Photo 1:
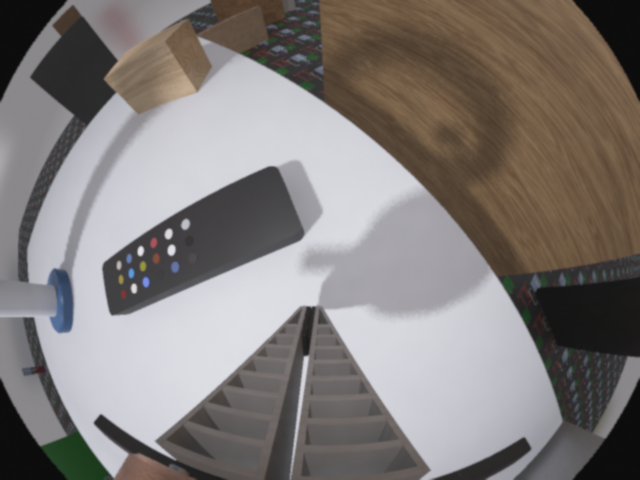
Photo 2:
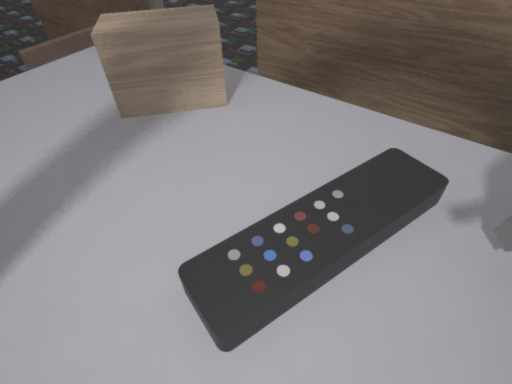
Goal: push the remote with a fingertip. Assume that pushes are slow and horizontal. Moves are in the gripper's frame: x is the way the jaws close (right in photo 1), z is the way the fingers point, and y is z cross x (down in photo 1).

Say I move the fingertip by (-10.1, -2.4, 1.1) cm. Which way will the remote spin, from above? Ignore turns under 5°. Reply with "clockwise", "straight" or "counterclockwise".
straight

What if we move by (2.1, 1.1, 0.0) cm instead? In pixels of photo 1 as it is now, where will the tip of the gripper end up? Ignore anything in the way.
(349, 331)

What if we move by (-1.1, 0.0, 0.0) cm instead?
(292, 316)

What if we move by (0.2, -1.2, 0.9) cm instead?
(316, 289)

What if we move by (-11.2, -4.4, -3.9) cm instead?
(95, 258)
